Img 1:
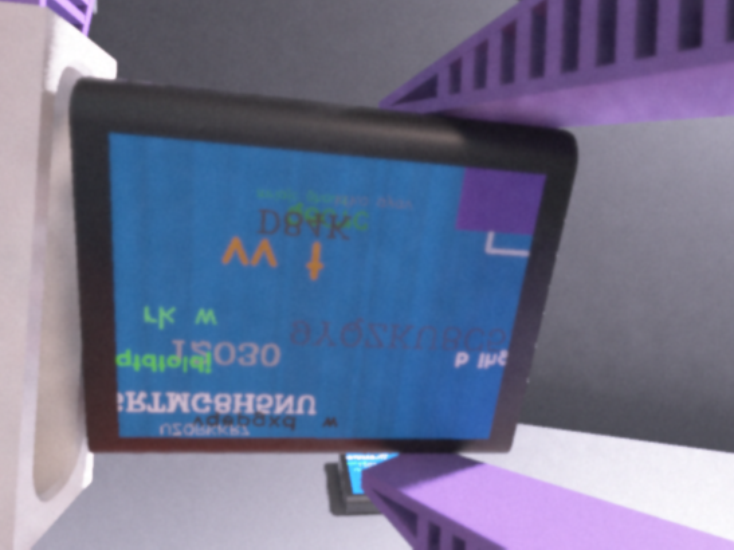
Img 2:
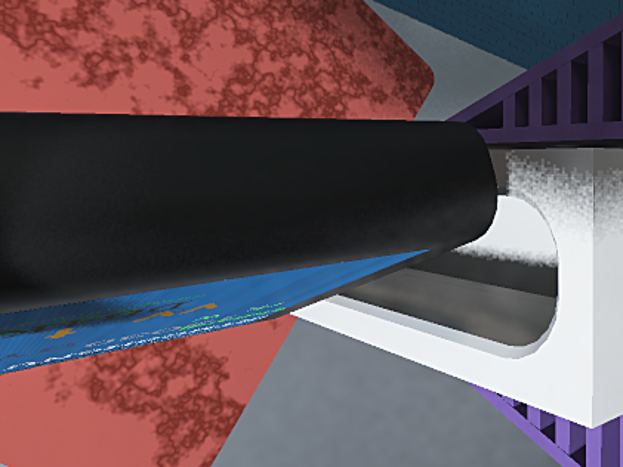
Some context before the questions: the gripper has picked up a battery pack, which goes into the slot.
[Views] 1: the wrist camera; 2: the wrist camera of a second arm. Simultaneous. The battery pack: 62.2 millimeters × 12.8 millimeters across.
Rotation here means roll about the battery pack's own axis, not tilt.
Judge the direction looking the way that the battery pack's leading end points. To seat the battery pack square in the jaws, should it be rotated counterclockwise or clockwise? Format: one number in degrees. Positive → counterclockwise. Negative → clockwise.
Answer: -19.5
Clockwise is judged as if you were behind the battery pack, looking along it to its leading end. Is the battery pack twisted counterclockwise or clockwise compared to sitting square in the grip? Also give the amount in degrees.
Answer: 19.5° counterclockwise
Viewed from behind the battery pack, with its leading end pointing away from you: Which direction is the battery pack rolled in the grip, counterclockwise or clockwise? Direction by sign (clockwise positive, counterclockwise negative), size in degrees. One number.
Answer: -19.5
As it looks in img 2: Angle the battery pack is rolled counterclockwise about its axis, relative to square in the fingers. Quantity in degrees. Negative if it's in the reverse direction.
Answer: 19.5
